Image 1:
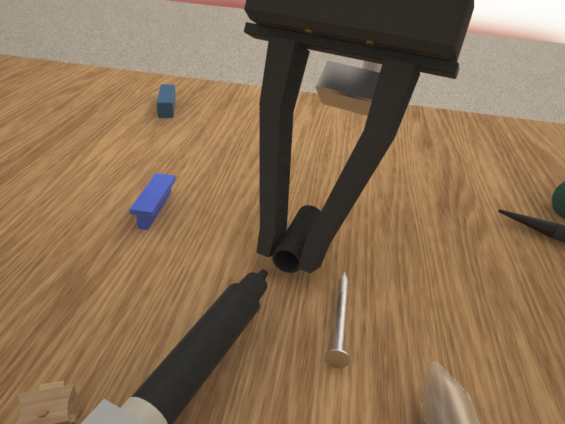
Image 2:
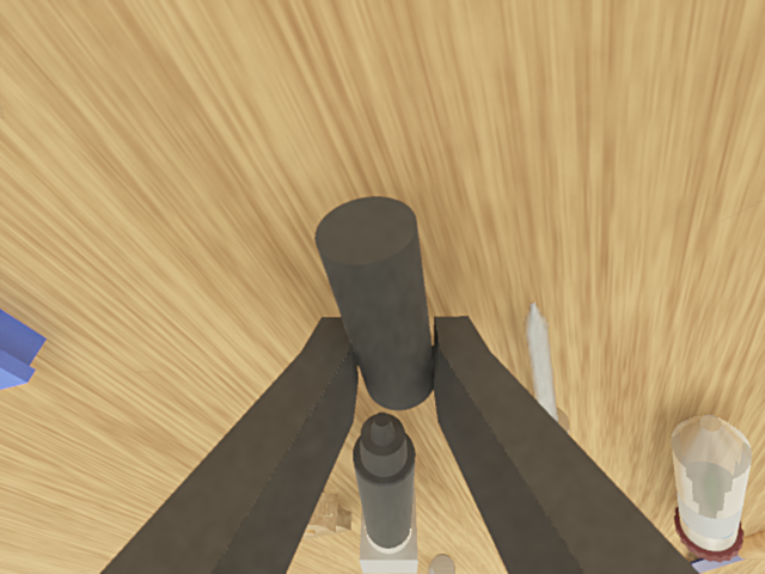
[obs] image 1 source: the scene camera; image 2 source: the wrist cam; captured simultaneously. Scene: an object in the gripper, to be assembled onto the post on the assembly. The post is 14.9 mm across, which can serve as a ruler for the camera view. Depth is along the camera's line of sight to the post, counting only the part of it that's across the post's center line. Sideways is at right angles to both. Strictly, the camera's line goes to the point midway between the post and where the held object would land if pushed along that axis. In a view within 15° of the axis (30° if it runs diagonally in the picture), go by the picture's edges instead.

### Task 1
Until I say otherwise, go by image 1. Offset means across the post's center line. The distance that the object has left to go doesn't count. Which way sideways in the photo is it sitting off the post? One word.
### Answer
right
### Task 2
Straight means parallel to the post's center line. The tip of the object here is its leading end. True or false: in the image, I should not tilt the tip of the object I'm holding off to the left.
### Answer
False
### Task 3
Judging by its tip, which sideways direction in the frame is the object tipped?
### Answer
Right
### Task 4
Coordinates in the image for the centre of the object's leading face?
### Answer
(286, 261)
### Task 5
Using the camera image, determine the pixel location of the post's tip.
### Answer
(264, 272)
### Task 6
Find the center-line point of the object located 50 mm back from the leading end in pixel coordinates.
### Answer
(310, 216)
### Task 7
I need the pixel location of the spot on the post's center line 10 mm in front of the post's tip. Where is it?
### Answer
(272, 262)
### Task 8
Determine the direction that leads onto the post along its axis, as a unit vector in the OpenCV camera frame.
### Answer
[-0.44, 0.48, -0.76]
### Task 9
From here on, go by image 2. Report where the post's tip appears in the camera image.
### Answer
(381, 419)
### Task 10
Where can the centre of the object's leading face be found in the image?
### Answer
(400, 378)
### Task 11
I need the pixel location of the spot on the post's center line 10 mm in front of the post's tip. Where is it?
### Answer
(380, 401)
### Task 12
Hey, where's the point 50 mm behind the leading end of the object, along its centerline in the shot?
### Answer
(365, 228)
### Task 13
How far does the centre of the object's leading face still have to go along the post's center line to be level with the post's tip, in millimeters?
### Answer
17.6 mm
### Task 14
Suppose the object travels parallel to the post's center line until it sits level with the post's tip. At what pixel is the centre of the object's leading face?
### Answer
(400, 411)
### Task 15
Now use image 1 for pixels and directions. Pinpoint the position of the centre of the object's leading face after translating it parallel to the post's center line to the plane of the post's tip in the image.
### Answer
(272, 278)
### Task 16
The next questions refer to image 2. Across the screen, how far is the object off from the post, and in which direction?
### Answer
5.3 mm to the right
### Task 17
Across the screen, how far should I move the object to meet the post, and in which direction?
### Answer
5.3 mm to the left
